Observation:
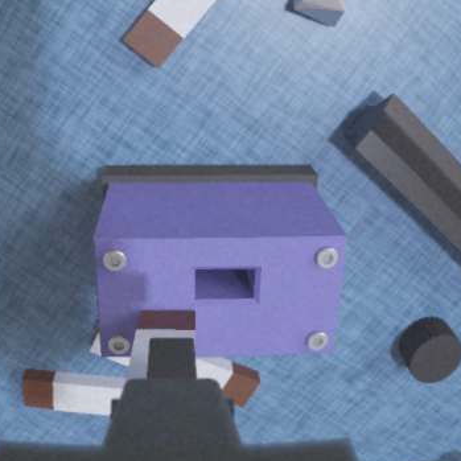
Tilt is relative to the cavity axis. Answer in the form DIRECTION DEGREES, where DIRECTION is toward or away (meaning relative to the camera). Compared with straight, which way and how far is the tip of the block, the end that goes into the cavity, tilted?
away 8
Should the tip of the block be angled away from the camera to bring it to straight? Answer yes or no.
no
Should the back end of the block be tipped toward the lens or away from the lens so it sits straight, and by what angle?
Away from the lens, 8°
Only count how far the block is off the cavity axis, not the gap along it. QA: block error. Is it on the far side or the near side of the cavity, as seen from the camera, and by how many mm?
Far side, 9.3 mm
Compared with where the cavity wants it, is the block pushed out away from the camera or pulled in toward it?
Pushed out
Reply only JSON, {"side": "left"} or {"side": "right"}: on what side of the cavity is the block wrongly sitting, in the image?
{"side": "left"}
